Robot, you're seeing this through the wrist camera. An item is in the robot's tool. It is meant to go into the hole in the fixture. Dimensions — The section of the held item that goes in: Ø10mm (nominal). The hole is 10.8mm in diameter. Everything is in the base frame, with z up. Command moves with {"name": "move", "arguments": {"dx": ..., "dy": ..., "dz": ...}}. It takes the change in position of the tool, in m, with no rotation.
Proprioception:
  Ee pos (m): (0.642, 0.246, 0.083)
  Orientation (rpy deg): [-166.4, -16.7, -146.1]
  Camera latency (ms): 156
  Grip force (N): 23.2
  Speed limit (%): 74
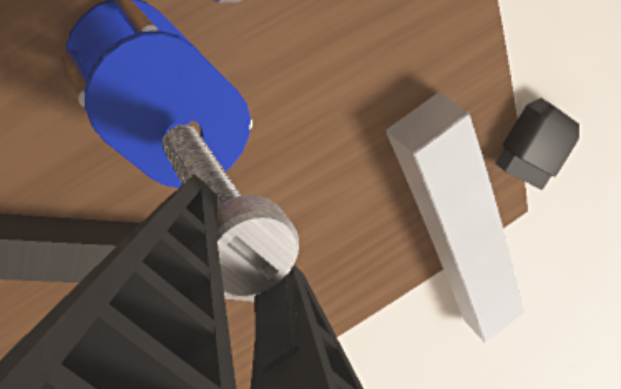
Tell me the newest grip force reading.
23.2 N

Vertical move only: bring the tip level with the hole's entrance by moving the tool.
{"name": "move", "arguments": {"dx": 0.000, "dy": 0.000, "dz": -0.005}}
